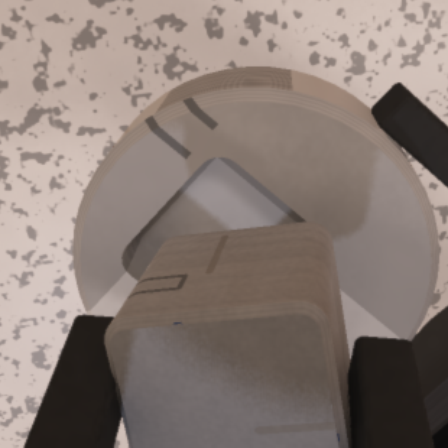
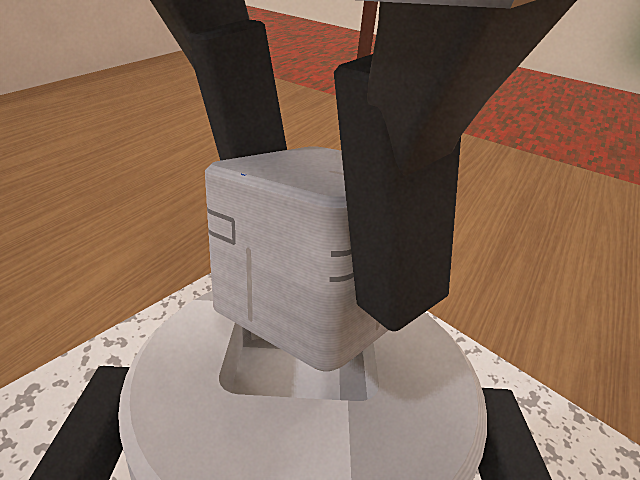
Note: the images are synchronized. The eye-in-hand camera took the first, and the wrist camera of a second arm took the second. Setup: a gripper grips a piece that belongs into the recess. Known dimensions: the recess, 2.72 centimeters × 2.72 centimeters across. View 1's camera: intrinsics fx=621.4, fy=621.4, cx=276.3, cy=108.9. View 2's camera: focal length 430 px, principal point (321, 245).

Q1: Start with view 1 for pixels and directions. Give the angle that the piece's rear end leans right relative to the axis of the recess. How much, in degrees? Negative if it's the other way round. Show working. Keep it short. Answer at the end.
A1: Leading end at (256, 305)
20 mm back along its center line: (233, 393)
If it were straight, that would be at (250, 403)
The difference has a component of 17.7 px left
At about 8.45 px/mm, that's 17.7 / 8.45 = 2.1 mm
Its rear end leans asin(2.1 / 20) = 6° that way, so its leading end points right
Answer: -6
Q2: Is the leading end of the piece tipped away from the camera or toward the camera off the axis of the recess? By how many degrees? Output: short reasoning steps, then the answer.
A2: Leading end at (256, 305)
20 mm back along its center line: (233, 393)
If it were straight, that would be at (250, 403)
The difference has a component of 7.0 px toward the camera
At about 7.06 px/mm, that's 7.0 / 7.06 = 1.0 mm
Its rear end leans asin(1.0 / 20) = 3° that way, so its leading end points away from the camera
Answer: 3° away
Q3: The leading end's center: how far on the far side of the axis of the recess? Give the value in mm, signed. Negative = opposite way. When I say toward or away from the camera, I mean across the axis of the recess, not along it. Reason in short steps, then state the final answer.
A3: View 1: leading end at (256, 305), recess at (226, 256)
View 2: leading end at (316, 309), recess at (302, 340)
Let g be the gap along the axis, d the offset away from view 1's camera, and s the offset to the right in view 1
s ≈ 5.5 mm
In view 1 it looks 6.5 mm out along the axis: 0.49 g + 0.87 d - 0.05 s = 6.5
In view 2 it looks 5.2 mm out along the axis: 0.75 g - 0.38 d - 0.55 s = 5.2
Solving: g = 11.6 mm, d = 1.3 mm
Answer: +1.3
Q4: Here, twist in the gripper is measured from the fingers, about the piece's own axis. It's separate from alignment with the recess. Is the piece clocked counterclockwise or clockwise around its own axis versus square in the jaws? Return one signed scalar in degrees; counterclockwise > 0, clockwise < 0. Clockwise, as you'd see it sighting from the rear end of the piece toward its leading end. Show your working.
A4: Across its leading end, its midline runs from (180, 312) to (334, 298)
Square in the fingers, that would run from (179, 295) to (335, 316)
So it's rolled about 14° counterclockwise
Answer: +14
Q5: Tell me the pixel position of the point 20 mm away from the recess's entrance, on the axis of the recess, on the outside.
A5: (215, 329)
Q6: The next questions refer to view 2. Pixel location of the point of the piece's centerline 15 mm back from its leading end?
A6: (320, 224)
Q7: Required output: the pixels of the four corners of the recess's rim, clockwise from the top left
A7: (243, 294), (368, 301), (381, 402), (213, 392)
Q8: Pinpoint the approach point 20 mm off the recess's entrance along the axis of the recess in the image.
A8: (307, 249)
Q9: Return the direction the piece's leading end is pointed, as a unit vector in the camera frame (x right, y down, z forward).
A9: [-0.04, 0.92, 0.39]
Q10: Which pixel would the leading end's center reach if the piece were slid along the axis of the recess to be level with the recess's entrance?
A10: (313, 361)
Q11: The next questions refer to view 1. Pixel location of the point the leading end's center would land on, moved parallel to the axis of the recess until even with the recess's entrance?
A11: (258, 265)
